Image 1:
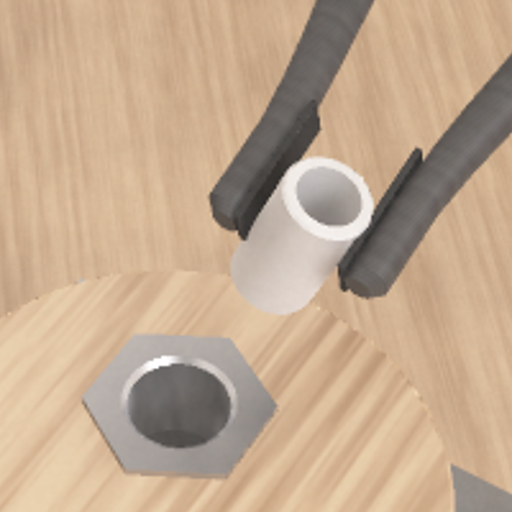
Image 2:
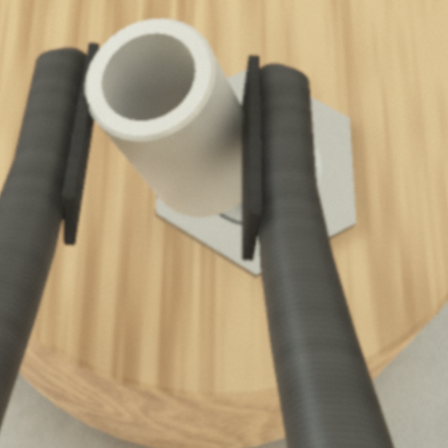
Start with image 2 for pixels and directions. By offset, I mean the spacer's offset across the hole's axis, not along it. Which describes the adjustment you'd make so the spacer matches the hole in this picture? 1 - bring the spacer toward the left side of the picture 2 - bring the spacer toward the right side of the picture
2
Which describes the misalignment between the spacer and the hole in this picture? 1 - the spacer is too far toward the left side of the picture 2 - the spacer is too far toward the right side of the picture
1
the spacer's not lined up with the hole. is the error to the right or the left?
to the left
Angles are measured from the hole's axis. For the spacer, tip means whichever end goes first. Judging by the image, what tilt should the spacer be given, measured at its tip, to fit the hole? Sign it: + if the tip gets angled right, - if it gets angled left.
-18°
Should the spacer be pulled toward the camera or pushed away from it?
pushed
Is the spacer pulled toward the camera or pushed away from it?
pulled
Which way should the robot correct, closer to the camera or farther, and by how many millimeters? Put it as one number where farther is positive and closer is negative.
+14 mm
